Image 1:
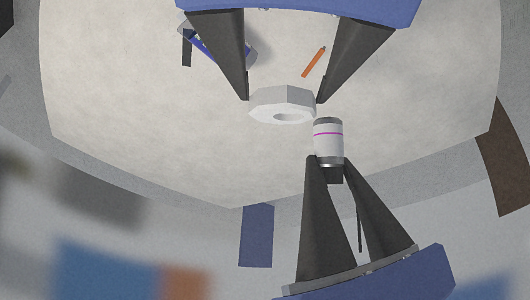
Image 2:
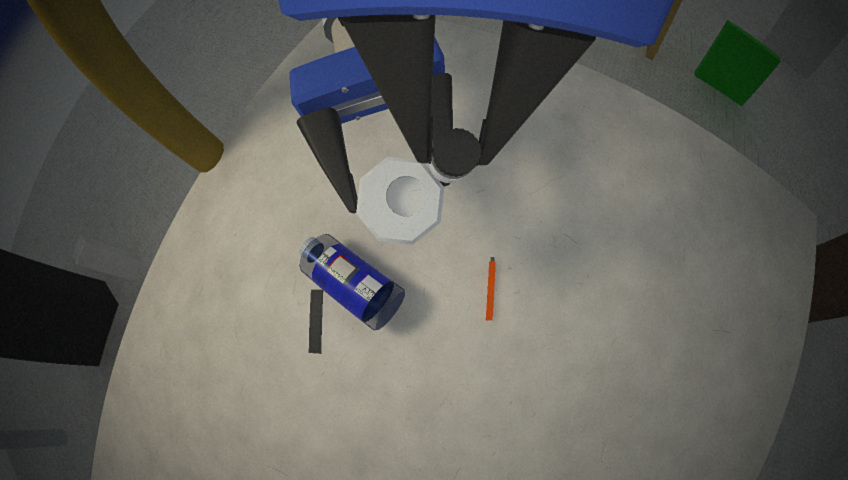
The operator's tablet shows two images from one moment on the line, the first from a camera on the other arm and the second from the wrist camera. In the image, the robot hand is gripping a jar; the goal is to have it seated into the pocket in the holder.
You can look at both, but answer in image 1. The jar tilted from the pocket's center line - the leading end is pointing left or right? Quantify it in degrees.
1° left
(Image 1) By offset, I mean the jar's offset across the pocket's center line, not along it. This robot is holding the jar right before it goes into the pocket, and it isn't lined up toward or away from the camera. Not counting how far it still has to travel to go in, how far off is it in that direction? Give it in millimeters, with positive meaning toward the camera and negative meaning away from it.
+4.6 mm
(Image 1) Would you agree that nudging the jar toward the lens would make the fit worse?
Yes
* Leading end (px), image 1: [327, 120]
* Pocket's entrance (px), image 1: [288, 117]
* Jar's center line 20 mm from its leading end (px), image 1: [328, 146]
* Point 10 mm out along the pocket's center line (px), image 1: [288, 129]
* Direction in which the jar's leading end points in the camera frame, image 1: [0.01, -0.99, 0.12]
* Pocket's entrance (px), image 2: [406, 196]
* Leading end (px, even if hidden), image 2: [447, 164]
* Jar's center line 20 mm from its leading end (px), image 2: [451, 159]
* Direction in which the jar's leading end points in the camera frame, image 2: [-0.02, -0.09, 1.00]
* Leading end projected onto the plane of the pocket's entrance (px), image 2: [447, 165]
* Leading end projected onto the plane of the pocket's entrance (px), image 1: [327, 114]
